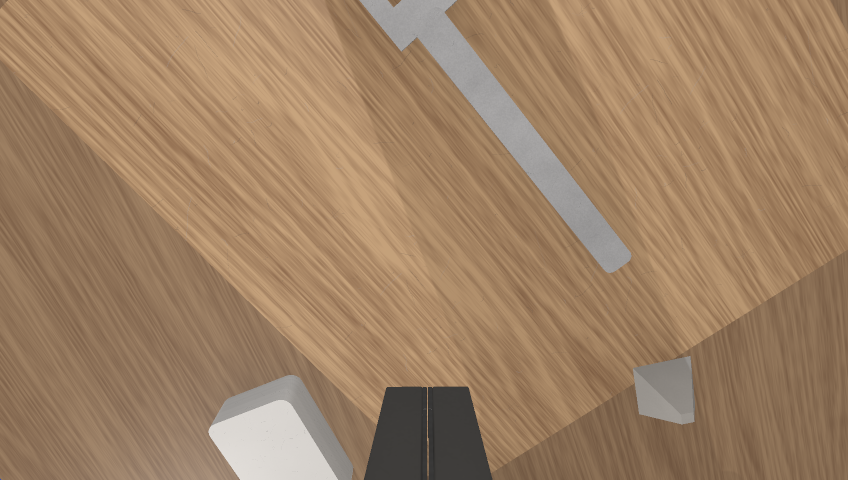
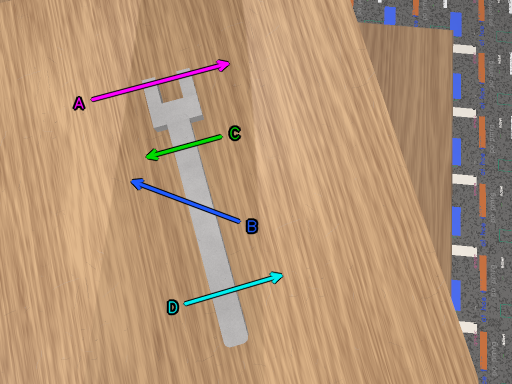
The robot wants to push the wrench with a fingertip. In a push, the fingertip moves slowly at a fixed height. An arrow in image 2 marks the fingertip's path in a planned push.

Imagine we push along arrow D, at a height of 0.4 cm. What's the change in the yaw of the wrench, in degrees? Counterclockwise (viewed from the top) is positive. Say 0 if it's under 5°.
26
